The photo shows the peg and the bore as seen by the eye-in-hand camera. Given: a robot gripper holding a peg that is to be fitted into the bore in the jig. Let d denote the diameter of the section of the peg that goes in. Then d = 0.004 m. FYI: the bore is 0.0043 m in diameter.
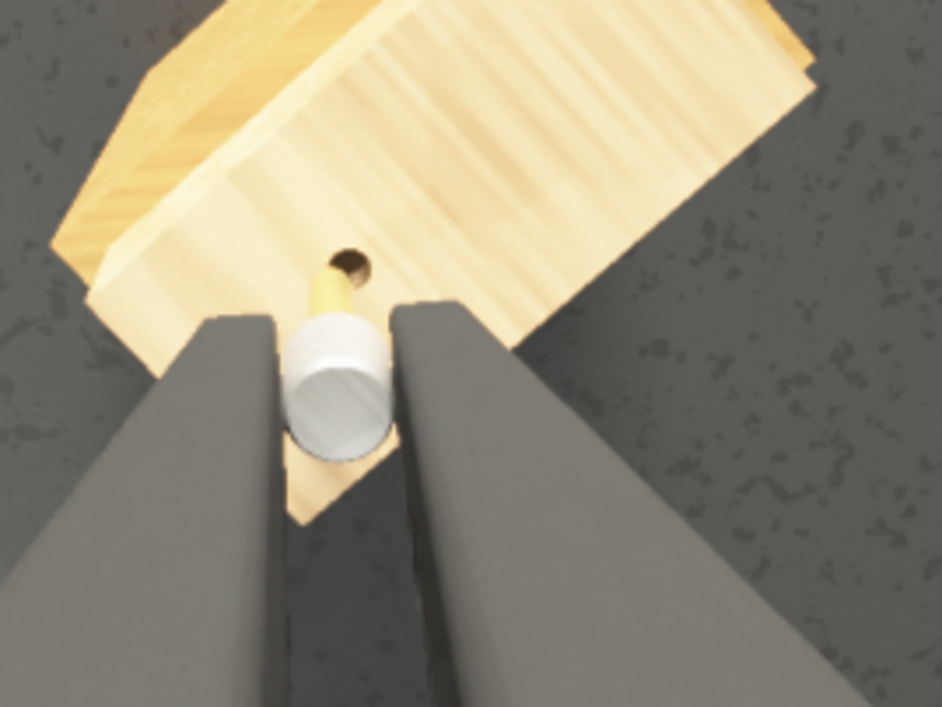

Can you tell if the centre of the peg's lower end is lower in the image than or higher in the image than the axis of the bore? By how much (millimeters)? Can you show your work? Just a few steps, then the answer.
Tip at (330, 288), bore at (349, 269)
Gap along the axis ≈ 0.3 mm
Pushed straight in, it lands at (330, 287)
Its miss has a component of 17.5 px down in the image
Scale that way ≈ 10.23 px/mm
Offset = 17.5 / 10.23 = 1.7 mm
Final answer: Lower, 1.7 mm

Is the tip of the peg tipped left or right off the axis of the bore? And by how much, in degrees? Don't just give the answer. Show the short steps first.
Tip at (330, 288)
20 mm back along its center line: (336, 370)
If it were straight, that would be at (335, 350)
The difference has a component of 1.0 px right
At about 11.94 px/mm, that's 1.0 / 11.94 = 0.1 mm
Its tail end leans asin(0.1 / 20) = 0° that way
Final answer: 0°

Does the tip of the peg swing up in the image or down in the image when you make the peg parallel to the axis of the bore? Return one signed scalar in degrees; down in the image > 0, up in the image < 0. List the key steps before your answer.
Tip at (330, 288)
20 mm back along its center line: (336, 370)
If it were straight, that would be at (335, 350)
The difference has a component of 20.4 px down in the image
At about 11.46 px/mm, that's 20.4 / 11.46 = 1.8 mm
Its tail end leans asin(1.8 / 20) = 5° that way, so its tip points up in the image
Final answer: +5

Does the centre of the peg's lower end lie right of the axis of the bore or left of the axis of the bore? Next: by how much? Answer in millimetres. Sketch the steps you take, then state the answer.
Tip at (330, 288), bore at (349, 269)
Gap along the axis ≈ 0.3 mm
Pushed straight in, it lands at (330, 287)
Its miss has a component of 18.9 px left
Scale that way ≈ 10.56 px/mm
Offset = 18.9 / 10.56 = 1.8 mm
Final answer: Left, 1.8 mm

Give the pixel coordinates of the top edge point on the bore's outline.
(349, 247)

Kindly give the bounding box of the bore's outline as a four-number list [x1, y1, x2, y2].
[326, 247, 372, 291]

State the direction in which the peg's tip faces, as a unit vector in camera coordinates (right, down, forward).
[-0.02, -0.29, 0.96]

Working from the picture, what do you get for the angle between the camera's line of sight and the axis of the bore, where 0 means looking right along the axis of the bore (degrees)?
15°
